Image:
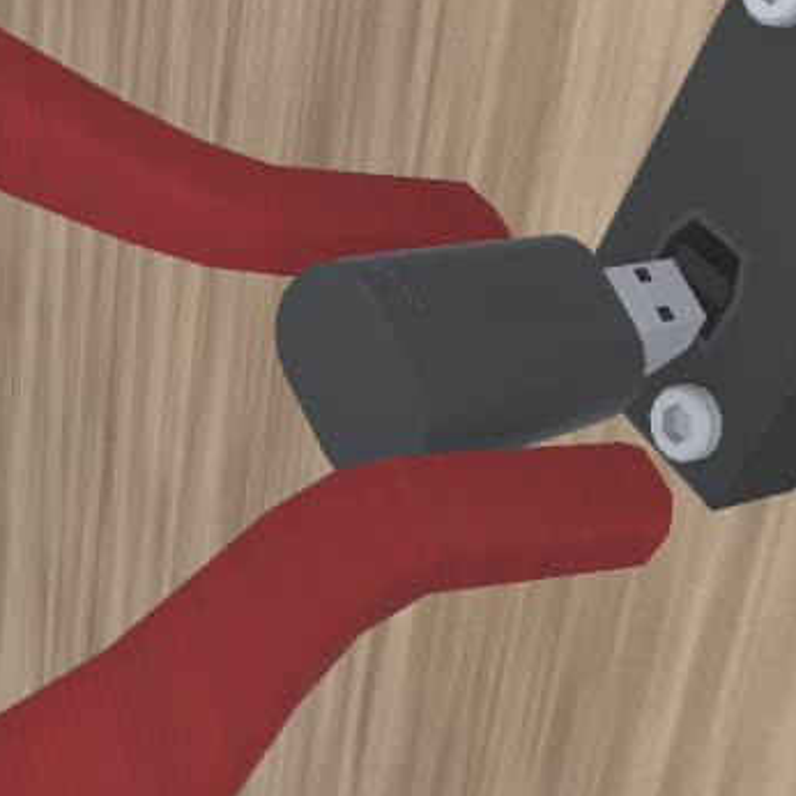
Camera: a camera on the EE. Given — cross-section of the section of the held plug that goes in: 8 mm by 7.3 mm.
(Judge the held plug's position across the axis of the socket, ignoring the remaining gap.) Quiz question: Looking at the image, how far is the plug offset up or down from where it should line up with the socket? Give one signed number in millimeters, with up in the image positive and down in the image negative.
-2.7 mm

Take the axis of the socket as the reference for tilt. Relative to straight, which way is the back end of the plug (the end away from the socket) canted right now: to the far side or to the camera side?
Camera side

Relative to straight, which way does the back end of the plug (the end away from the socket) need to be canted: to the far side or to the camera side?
Far side

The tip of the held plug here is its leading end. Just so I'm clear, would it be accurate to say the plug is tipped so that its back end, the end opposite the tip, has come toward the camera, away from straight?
Yes

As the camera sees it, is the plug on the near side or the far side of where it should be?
the far side

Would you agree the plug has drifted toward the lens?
No

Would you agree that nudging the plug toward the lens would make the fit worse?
No

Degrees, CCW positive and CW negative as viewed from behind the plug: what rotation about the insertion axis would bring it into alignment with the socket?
21°

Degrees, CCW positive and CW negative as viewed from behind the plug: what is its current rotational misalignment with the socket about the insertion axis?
-21°

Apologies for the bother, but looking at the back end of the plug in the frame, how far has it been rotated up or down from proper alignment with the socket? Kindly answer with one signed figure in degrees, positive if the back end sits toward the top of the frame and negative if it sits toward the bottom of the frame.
-4°

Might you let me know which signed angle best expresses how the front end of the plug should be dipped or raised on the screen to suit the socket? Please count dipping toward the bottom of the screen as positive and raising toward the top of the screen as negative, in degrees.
+4°
